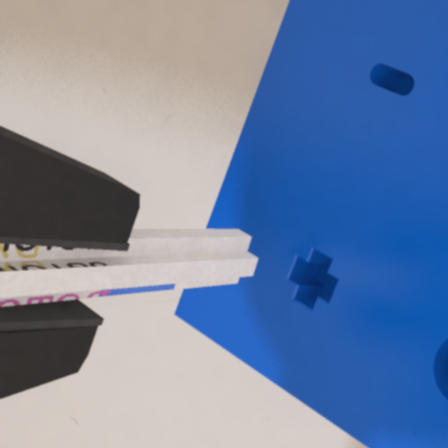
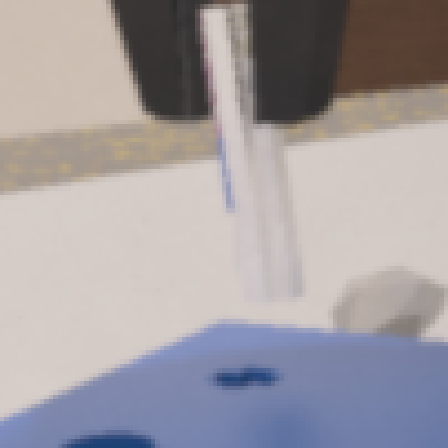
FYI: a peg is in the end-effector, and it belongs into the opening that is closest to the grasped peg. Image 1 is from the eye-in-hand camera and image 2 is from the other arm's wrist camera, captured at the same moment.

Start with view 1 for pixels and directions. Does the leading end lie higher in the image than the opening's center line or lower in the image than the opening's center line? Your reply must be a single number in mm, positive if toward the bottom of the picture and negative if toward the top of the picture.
-2.9

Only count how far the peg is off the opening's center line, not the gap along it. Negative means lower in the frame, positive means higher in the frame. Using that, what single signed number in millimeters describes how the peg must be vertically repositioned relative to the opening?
-2.9 mm

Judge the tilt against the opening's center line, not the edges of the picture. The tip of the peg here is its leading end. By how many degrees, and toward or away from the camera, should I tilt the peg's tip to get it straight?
2.1 degrees, away from the camera.

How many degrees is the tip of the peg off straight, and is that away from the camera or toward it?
2.1°, toward the camera

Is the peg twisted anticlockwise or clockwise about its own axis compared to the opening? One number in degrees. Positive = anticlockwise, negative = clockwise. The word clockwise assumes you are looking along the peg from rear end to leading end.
0.0

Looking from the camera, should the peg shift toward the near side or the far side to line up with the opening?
Near side

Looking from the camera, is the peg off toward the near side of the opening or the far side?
Far side

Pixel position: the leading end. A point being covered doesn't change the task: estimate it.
(237, 256)

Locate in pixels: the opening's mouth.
(311, 279)

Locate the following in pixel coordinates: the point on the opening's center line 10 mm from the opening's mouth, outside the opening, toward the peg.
(265, 278)

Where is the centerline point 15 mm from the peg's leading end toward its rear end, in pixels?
(143, 260)

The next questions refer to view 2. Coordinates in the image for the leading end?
(273, 297)

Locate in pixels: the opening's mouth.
(245, 377)

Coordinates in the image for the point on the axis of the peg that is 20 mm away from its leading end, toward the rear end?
(248, 128)

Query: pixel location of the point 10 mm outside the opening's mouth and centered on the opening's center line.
(239, 294)

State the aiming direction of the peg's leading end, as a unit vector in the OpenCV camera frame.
[0.11, 0.94, 0.32]

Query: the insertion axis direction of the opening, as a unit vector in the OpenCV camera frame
[0.03, 0.93, 0.36]

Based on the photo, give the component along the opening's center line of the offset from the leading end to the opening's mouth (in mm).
7.8

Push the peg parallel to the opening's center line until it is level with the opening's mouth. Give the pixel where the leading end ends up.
(277, 360)

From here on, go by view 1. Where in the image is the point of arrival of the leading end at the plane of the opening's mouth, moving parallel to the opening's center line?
(275, 258)
